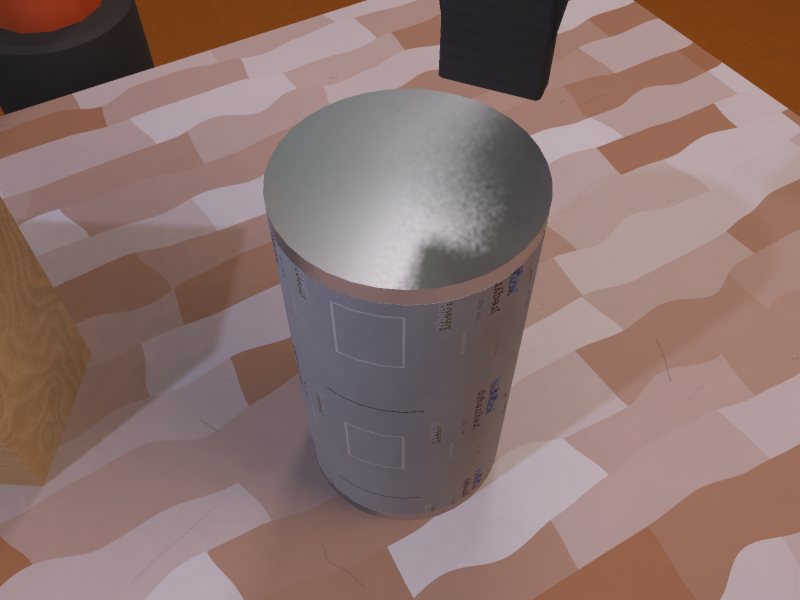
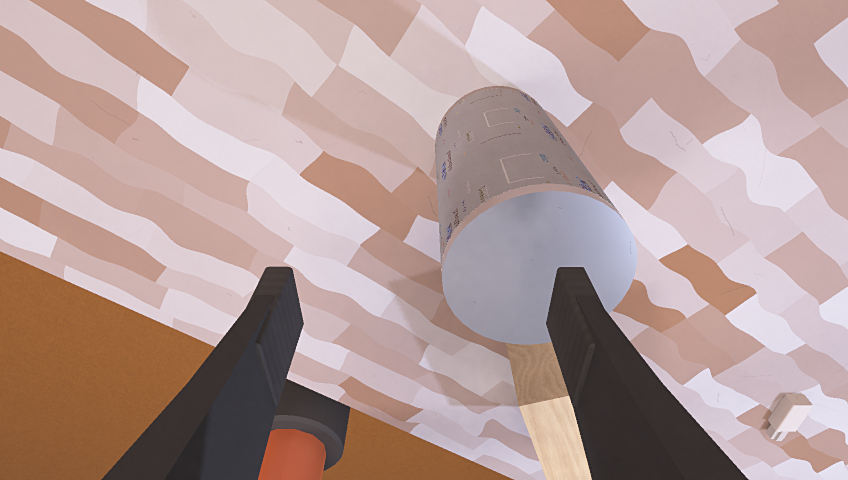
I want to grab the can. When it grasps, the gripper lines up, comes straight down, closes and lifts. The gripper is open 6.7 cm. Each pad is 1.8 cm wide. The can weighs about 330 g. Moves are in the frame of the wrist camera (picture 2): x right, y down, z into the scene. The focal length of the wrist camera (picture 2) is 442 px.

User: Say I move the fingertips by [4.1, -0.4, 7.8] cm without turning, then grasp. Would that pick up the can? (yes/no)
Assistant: yes

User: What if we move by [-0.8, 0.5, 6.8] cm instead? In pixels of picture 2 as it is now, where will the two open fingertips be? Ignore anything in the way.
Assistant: [324, 288] and [484, 288]

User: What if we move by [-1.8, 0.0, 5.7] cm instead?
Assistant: [293, 278] and [463, 278]

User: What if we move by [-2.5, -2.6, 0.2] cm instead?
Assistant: [206, 200] and [455, 200]

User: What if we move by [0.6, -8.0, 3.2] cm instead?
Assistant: [344, 48] and [542, 48]
